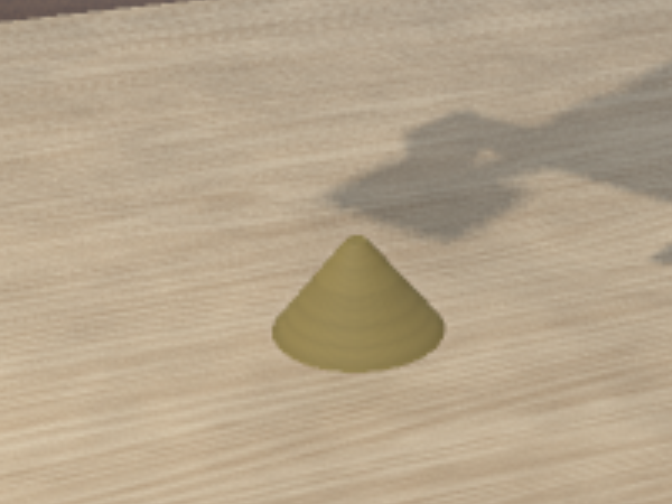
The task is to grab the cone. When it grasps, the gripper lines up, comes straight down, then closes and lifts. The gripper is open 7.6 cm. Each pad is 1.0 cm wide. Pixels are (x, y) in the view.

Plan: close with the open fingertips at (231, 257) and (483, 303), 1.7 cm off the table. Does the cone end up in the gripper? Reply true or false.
false
